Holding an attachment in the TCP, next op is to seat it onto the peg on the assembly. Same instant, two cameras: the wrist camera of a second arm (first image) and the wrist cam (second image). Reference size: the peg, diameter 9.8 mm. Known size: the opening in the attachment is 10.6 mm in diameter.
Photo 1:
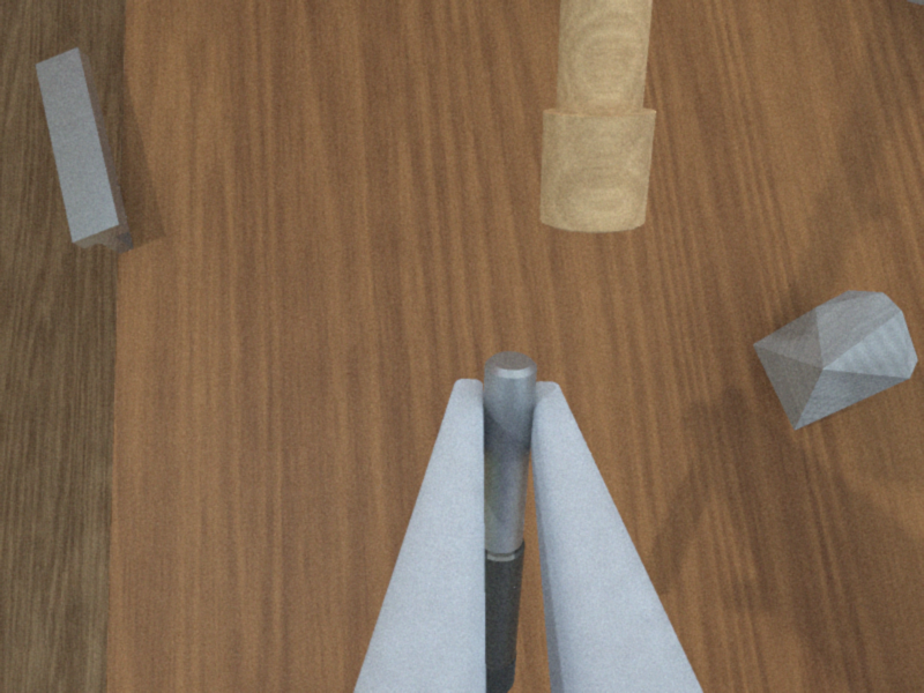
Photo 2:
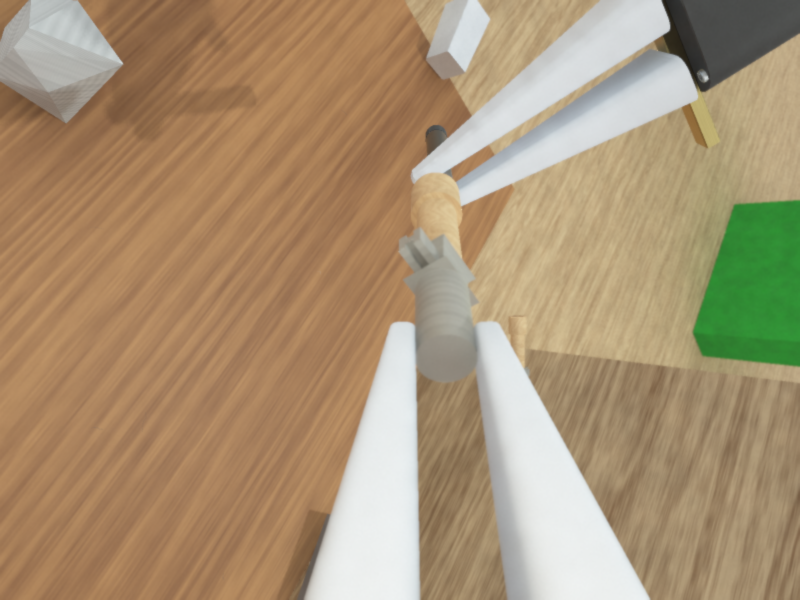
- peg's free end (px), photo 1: (511, 360)
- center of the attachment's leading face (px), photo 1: (591, 220)
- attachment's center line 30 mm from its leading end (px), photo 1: (604, 17)
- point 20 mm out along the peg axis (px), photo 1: (517, 258)
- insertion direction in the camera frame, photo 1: [-0.02, 0.89, 0.45]
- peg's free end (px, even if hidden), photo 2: (443, 195)
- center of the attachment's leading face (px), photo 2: (435, 194)
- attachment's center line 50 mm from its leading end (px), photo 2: (440, 267)
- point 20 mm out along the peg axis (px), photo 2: (445, 214)
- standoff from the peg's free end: 28 mm
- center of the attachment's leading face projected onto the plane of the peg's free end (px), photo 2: (432, 169)
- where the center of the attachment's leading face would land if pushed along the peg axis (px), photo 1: (574, 368)

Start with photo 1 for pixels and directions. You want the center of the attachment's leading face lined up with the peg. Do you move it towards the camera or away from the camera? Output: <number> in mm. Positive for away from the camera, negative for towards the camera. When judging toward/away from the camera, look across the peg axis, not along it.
1

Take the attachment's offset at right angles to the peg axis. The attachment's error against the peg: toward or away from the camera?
Toward

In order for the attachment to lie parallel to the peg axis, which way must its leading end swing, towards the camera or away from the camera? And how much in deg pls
away, 1°

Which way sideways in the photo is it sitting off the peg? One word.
right

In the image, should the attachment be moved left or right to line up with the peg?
Left
